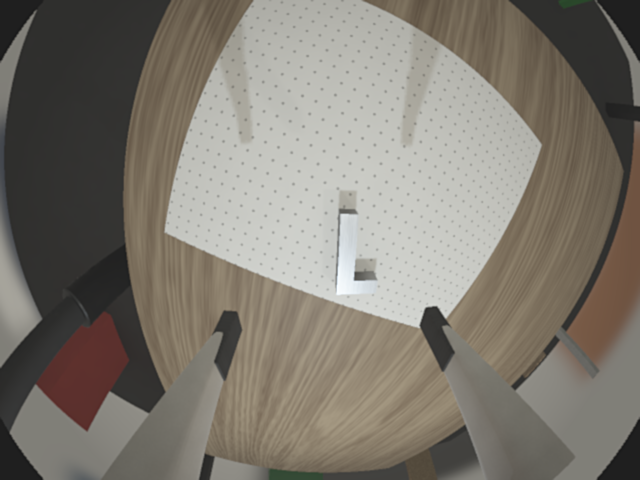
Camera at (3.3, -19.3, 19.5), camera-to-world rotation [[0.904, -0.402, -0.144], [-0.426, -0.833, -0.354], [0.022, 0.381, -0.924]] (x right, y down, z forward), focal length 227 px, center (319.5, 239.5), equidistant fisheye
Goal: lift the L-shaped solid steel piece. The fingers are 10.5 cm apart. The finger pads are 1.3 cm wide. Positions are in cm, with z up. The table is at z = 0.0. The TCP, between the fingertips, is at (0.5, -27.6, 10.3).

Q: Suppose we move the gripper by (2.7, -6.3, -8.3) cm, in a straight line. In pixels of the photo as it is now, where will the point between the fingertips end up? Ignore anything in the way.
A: (377, 296)

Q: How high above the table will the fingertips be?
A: 2.0 cm

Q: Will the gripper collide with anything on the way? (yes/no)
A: no
